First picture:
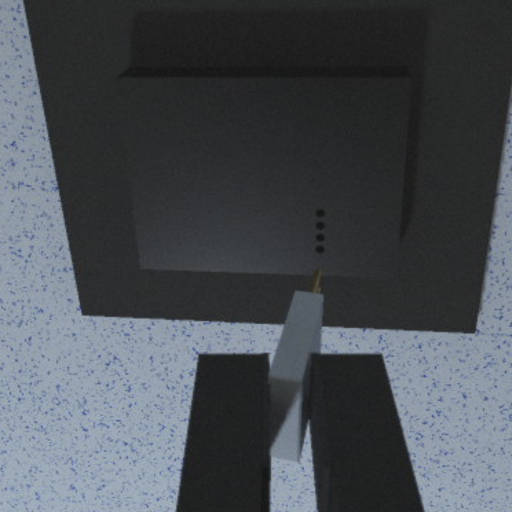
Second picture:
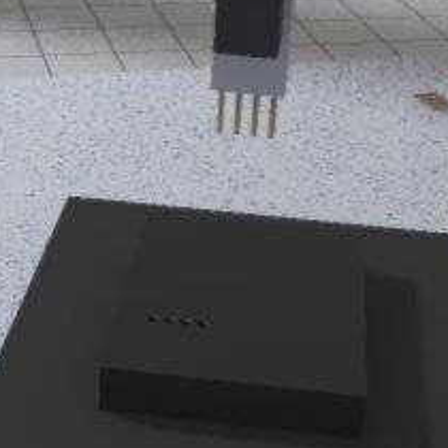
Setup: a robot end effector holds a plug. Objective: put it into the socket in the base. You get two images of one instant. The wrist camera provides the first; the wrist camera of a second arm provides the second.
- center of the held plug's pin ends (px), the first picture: [316, 297]
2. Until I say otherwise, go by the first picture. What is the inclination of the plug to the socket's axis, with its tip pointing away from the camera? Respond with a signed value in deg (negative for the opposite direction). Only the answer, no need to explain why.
0
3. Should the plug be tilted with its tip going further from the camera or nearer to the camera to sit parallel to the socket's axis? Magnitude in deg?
0 deg
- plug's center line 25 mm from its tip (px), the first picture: [289, 400]
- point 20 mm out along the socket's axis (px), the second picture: [181, 237]
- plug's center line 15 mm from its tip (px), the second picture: [250, 62]
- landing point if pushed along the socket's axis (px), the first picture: [321, 190]
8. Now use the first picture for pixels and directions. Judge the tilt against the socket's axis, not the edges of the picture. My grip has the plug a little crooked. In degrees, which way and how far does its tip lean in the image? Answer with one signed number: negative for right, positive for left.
-7°
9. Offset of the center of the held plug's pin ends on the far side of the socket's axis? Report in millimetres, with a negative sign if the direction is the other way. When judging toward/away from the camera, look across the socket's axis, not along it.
-11.6
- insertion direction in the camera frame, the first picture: [0.11, -0.41, 0.91]
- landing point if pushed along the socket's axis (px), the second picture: [231, 327]
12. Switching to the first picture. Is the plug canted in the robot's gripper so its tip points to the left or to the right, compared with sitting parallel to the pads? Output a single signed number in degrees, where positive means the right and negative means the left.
+13
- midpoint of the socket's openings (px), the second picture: [177, 321]
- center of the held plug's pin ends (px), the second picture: [244, 134]
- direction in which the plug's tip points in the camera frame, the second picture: [-0.07, 0.98, 0.20]
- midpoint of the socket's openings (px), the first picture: [320, 231]
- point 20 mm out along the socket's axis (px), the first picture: [318, 275]
